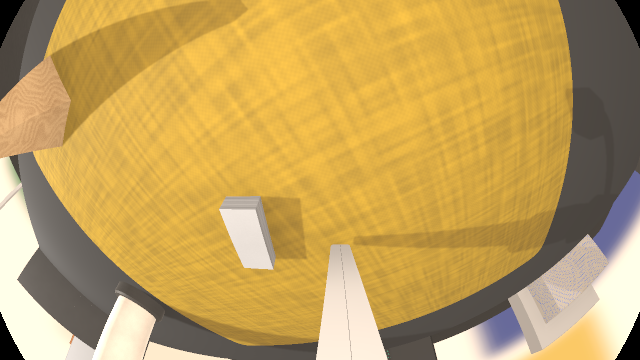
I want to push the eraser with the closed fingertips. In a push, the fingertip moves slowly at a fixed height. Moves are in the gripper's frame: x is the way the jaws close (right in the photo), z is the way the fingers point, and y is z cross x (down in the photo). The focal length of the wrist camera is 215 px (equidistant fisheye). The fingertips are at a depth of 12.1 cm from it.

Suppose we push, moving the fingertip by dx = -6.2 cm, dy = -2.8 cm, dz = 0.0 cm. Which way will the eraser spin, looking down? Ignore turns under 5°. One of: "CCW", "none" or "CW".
CCW

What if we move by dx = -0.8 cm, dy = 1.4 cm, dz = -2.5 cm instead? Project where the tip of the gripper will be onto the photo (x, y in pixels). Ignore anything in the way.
(326, 297)
